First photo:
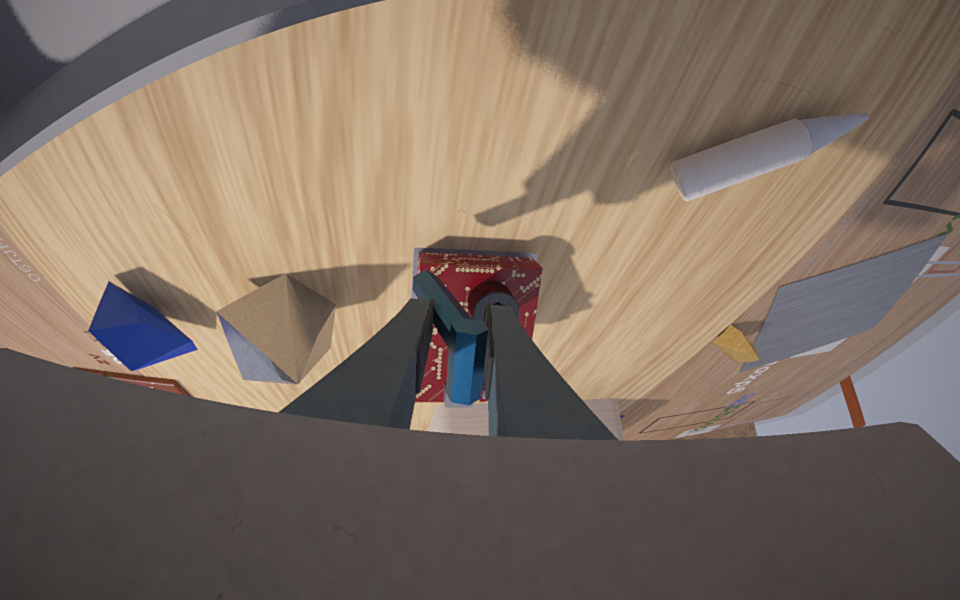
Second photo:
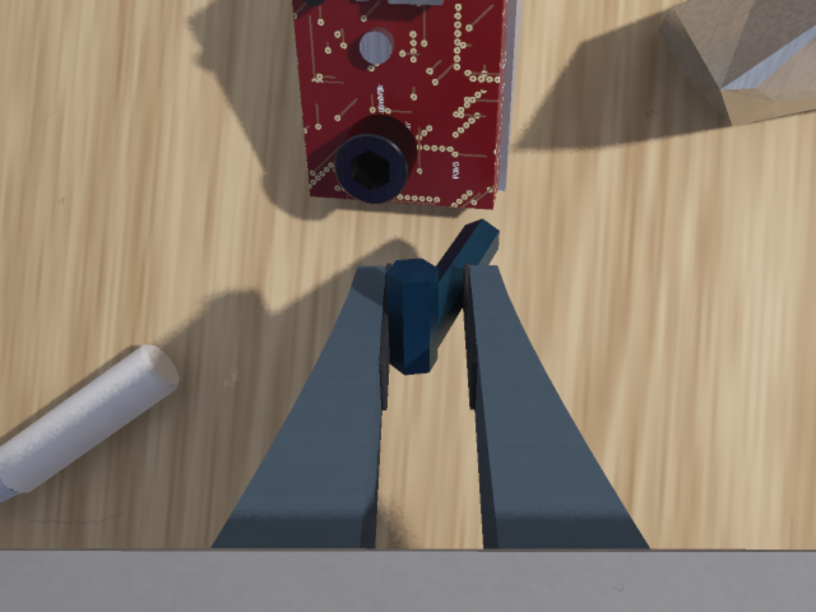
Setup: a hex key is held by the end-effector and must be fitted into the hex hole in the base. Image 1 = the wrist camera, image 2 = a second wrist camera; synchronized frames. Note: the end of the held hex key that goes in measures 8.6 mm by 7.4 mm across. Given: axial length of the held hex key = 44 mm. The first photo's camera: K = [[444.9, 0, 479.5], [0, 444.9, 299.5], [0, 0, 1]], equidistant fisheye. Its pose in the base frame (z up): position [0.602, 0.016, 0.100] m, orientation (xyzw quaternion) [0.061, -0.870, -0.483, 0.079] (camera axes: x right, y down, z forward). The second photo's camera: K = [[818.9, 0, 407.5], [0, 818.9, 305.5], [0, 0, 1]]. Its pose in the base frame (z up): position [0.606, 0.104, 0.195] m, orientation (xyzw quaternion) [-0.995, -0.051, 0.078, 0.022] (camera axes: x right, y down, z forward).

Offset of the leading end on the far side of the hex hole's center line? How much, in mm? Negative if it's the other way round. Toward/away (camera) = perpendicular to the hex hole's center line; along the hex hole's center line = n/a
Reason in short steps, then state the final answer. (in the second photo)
The second photo: leading end at (482, 235), hex hole at (370, 170)
The first photo: leading end at (424, 282), hex hole at (496, 314)
Let g be the gap along the axis, d the offset away from the second photo's camera, and s the offset to the right in the second photo
s ≈ 26.6 mm
In the second photo it looks 0.8 mm out along the axis: 0.47 g + 0.87 d - 0.14 s = 0.8
In the first photo it looks -18.6 mm out along the axis: 0.45 g - 0.59 d - 0.67 s = -18.6
Solving: g = 3.0 mm, d = 3.6 mm
=> 3.6

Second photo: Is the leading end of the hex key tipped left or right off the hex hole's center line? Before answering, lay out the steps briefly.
Leading end at (482, 235)
30 mm back along its center line: (433, 310)
If it were straight, that would be at (464, 316)
The difference has a component of 30.9 px left
At about 5.57 px/mm, that's 30.9 / 5.57 = 5.5 mm
Its rear end leans asin(5.5 / 30) = 11° that way, so its leading end points right
=> Right
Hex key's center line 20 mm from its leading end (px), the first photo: (442, 308)
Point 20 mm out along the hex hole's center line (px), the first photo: (510, 342)
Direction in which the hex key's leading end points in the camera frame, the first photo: [-0.35, -0.38, 0.86]
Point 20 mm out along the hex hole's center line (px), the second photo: (347, 215)
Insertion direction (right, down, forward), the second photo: [0.18, -0.55, 0.81]
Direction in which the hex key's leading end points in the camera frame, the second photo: [0.37, -0.52, 0.77]
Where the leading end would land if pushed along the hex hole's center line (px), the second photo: (484, 228)
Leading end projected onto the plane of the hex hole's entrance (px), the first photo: (424, 278)

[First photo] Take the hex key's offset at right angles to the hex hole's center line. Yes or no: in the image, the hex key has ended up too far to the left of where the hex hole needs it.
Yes

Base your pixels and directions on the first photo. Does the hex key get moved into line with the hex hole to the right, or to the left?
right
